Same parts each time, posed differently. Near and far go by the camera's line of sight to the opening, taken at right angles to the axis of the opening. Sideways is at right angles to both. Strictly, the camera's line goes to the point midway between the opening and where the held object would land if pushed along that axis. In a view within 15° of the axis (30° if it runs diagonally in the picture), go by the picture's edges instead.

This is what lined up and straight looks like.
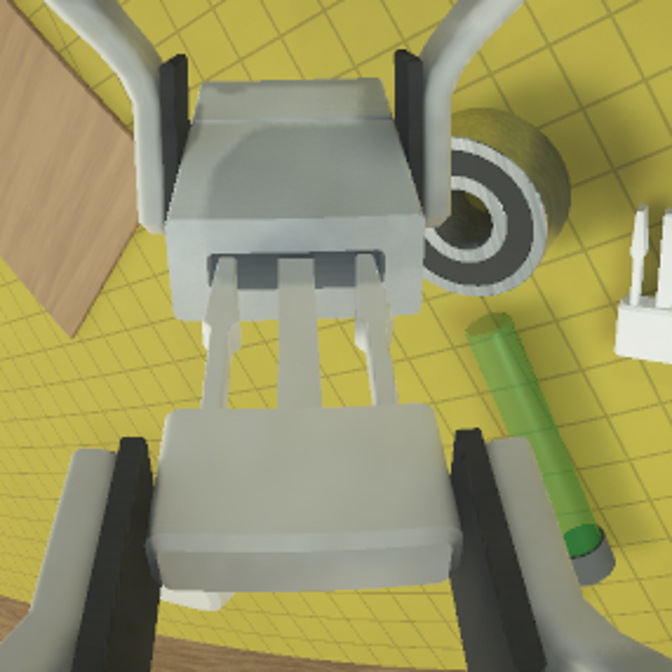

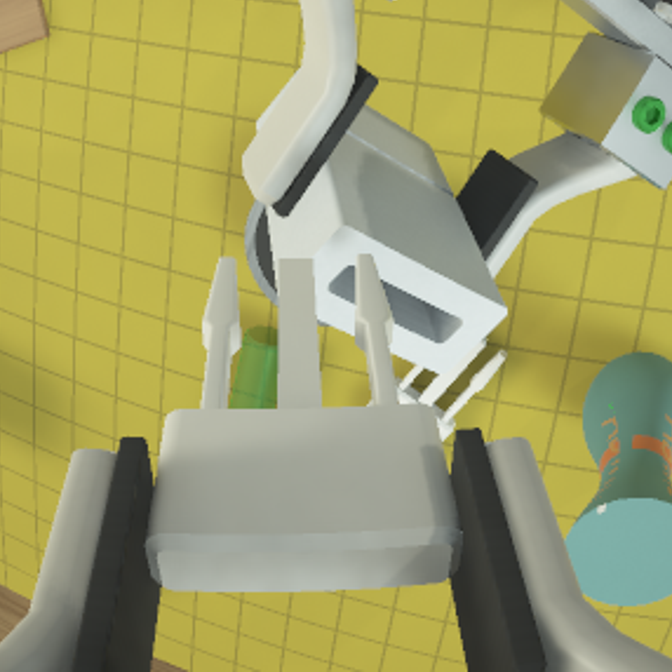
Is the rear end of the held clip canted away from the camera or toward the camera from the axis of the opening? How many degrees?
7 degrees toward
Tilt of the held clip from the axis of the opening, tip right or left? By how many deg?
4 degrees right
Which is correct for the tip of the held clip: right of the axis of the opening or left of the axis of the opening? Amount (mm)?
11 mm left
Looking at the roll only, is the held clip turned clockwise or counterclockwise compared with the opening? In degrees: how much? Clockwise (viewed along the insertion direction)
37 degrees counterclockwise
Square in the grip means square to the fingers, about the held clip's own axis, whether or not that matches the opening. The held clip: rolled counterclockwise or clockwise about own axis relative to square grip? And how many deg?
0 degrees
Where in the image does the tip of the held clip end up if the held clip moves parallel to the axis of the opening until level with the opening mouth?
[291, 241]

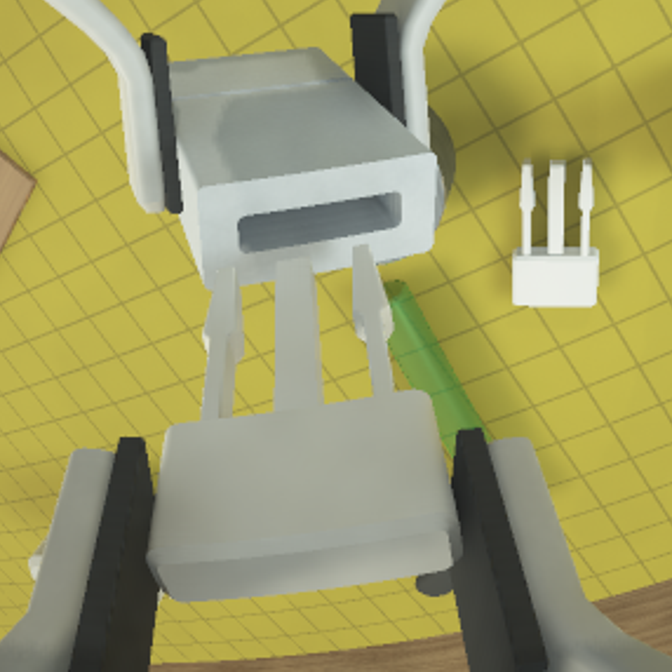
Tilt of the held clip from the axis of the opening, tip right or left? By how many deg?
14 degrees right
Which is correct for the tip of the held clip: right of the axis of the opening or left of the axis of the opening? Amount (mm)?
6 mm left
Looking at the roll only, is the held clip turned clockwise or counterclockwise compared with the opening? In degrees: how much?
10 degrees counterclockwise
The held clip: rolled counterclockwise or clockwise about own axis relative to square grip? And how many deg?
10 degrees counterclockwise
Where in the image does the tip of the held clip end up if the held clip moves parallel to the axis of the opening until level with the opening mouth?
[286, 253]

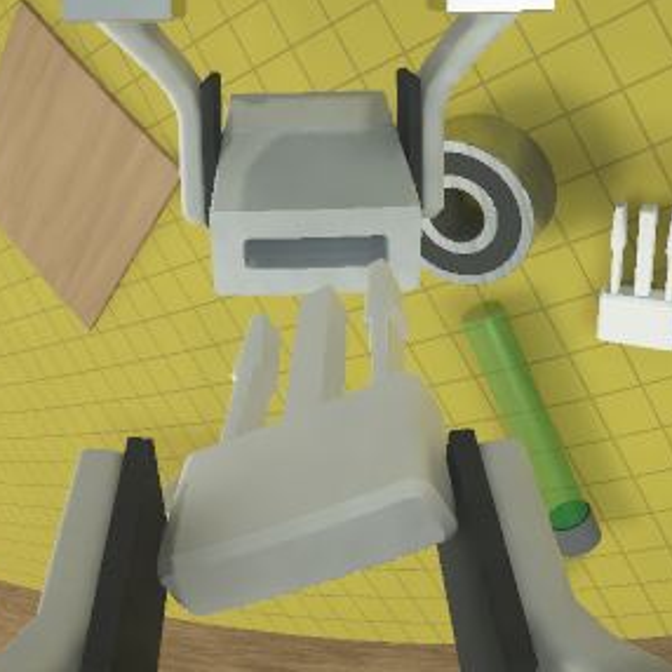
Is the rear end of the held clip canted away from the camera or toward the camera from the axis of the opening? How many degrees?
7 degrees toward
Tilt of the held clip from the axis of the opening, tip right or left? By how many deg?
4 degrees right
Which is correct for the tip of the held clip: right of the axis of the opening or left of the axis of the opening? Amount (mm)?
1 mm right
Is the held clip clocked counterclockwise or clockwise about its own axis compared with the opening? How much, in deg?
28 degrees counterclockwise
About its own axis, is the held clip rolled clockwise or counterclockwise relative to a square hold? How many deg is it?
28 degrees counterclockwise
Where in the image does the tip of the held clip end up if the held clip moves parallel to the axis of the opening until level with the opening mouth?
[318, 219]

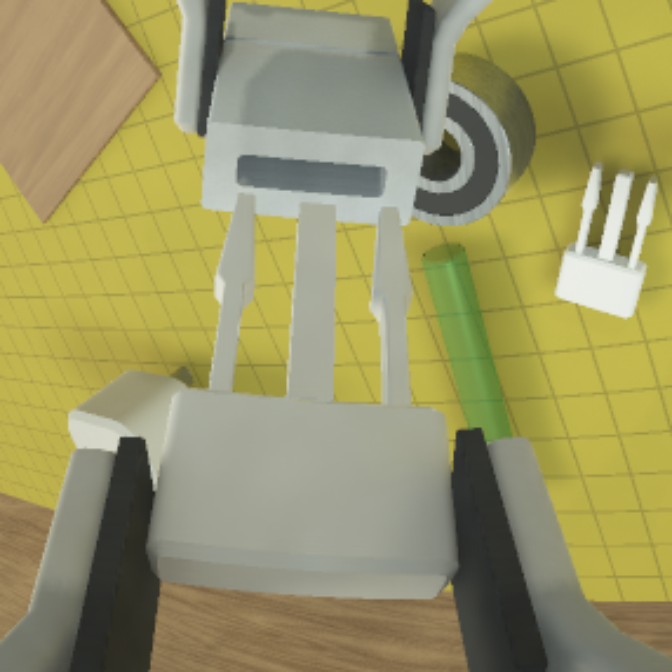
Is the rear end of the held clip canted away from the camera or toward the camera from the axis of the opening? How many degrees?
8 degrees away
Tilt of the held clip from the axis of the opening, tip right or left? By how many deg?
3 degrees right
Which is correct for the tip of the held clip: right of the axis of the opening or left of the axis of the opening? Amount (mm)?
0 mm
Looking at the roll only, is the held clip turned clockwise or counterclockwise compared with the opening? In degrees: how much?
1 degree counterclockwise
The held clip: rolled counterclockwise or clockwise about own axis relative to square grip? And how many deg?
6 degrees clockwise
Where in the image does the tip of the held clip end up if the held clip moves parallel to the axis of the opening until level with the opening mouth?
[312, 123]

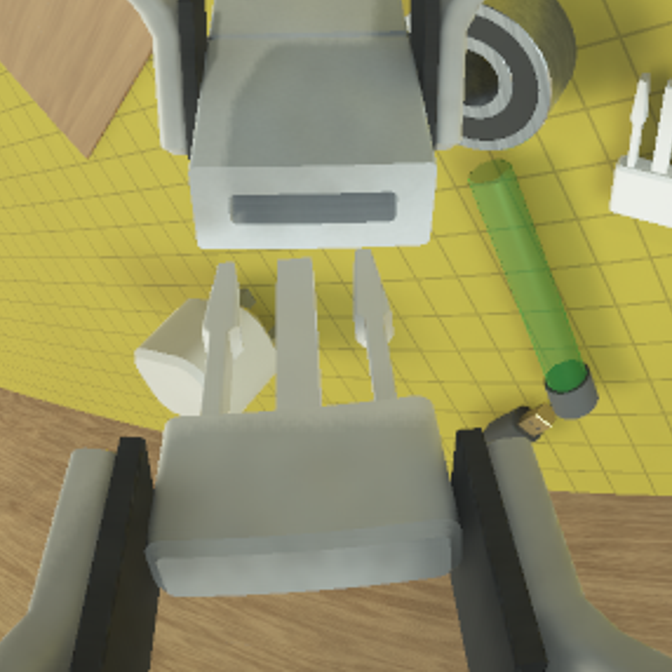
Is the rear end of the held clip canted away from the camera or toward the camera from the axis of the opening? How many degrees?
15 degrees toward
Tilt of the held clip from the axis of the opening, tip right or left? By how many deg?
1 degree left
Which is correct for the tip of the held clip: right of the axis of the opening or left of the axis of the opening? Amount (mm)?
2 mm left
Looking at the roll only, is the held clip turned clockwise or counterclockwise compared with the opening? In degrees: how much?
5 degrees counterclockwise
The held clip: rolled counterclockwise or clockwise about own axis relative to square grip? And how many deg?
5 degrees counterclockwise
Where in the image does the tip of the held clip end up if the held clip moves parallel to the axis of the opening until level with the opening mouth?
[295, 218]

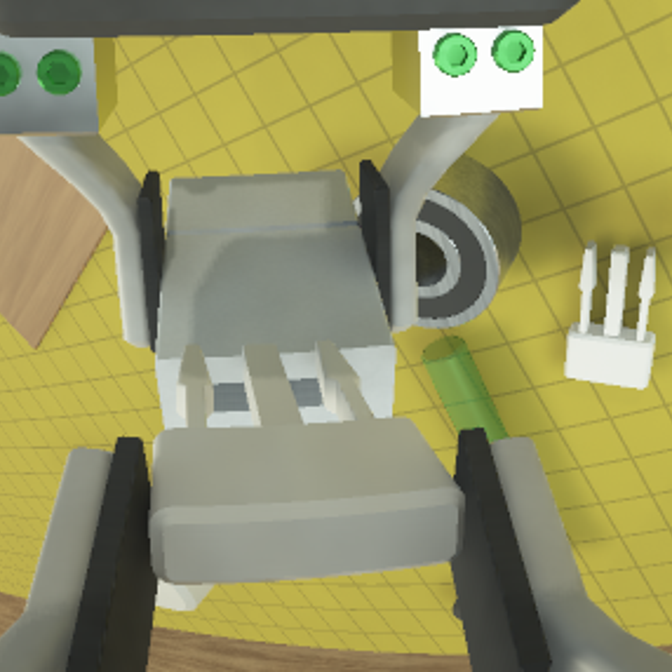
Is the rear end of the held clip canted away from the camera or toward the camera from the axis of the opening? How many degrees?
22 degrees toward
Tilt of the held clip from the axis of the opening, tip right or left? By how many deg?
4 degrees left
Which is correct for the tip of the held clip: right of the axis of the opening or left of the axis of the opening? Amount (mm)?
2 mm left
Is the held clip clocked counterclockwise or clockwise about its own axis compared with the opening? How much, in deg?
3 degrees clockwise
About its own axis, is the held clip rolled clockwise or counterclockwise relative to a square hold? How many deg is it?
1 degree clockwise
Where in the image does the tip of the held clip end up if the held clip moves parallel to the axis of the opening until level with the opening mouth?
[258, 352]

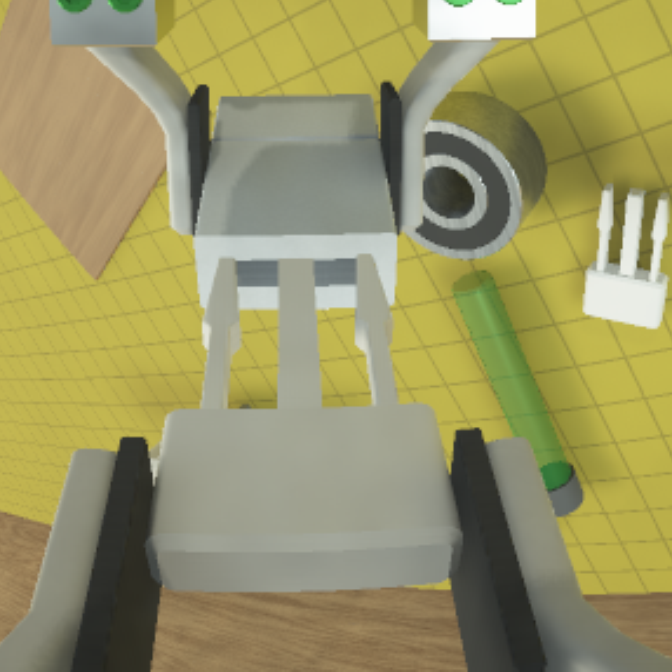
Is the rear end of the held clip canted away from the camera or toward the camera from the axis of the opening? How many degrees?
5 degrees toward
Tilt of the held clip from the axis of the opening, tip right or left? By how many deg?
1 degree left
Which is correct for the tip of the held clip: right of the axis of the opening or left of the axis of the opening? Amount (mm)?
0 mm
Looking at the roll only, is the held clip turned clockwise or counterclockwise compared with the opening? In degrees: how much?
0 degrees
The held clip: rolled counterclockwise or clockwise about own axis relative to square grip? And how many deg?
0 degrees
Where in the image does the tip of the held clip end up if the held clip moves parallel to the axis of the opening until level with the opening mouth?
[296, 172]
